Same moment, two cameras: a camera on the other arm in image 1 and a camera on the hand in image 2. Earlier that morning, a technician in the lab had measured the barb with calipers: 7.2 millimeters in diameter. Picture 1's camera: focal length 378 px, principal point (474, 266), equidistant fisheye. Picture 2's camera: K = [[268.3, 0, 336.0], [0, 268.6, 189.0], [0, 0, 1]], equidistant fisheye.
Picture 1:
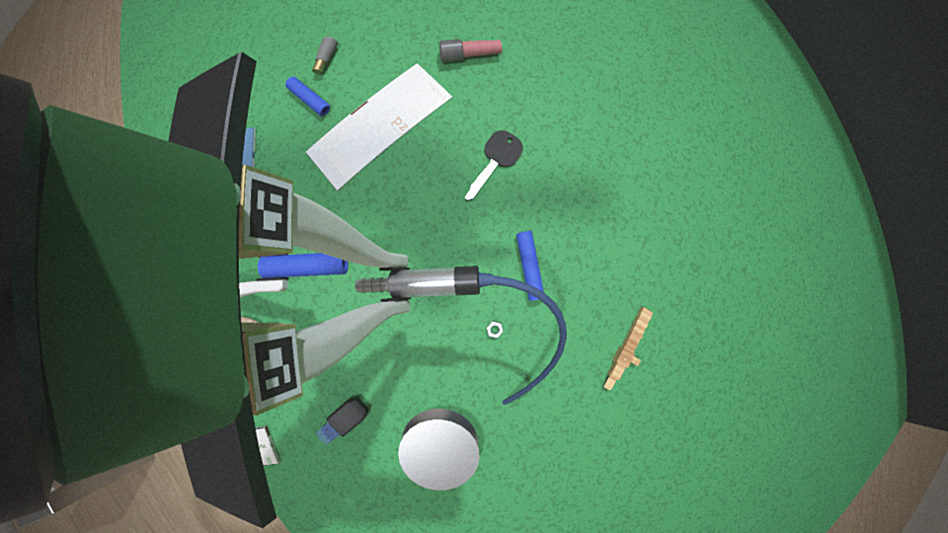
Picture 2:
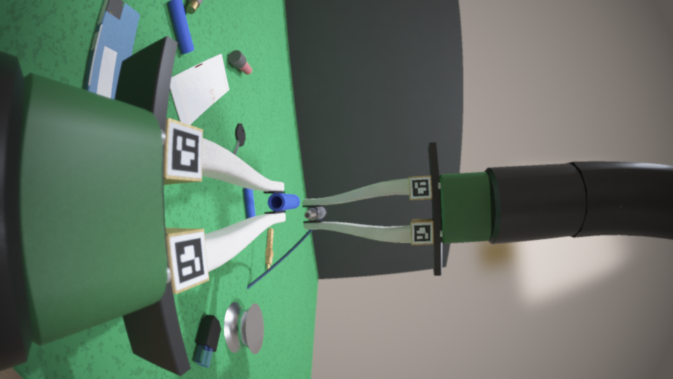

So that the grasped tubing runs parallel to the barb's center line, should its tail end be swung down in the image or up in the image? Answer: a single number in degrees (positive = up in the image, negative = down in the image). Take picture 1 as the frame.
0
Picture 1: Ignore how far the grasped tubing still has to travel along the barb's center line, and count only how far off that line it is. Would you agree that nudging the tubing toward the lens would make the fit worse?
No
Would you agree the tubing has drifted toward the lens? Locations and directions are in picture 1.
No
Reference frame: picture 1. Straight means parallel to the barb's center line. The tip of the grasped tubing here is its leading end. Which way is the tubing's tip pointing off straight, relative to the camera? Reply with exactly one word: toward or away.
away
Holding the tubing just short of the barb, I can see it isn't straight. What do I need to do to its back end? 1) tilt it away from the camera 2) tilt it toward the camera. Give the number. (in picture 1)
1
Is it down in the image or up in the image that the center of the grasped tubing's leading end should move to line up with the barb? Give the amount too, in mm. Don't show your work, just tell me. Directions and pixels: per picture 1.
Down, 10.8 mm
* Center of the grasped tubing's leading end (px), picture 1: (345, 262)
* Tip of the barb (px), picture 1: (357, 285)
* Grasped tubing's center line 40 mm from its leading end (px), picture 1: (272, 266)
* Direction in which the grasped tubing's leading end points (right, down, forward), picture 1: [1.00, -0.05, 0.03]
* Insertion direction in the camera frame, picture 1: [1.00, -0.05, -0.06]
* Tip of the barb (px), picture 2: (307, 215)
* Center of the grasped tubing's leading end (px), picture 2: (293, 201)
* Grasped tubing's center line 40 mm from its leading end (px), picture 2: (278, 202)
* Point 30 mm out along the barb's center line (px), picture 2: (296, 218)
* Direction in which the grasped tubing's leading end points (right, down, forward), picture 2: [0.06, 0.04, 1.00]
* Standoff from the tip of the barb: 9.0 mm
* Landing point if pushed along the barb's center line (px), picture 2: (296, 201)
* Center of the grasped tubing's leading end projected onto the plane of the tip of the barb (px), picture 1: (362, 261)
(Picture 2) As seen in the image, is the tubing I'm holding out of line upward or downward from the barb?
upward
